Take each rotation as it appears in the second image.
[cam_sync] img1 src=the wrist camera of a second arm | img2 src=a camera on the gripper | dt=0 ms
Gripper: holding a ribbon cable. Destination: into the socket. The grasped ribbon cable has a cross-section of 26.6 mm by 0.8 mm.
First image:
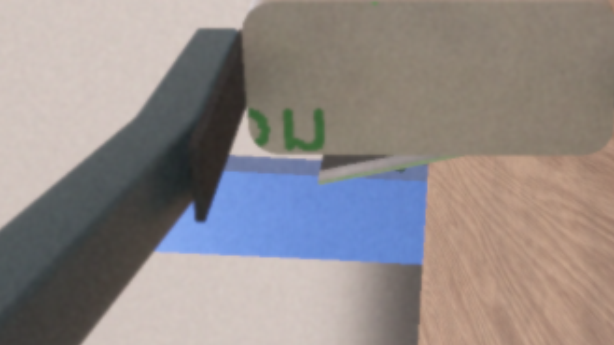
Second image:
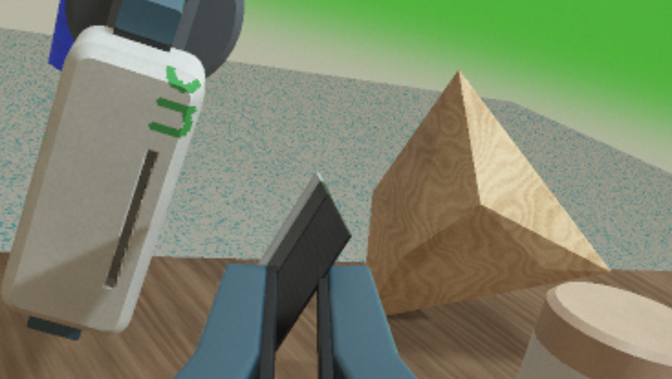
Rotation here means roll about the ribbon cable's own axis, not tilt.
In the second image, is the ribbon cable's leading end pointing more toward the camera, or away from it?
away
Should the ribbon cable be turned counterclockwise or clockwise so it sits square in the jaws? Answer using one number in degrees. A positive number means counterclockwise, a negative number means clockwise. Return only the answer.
31
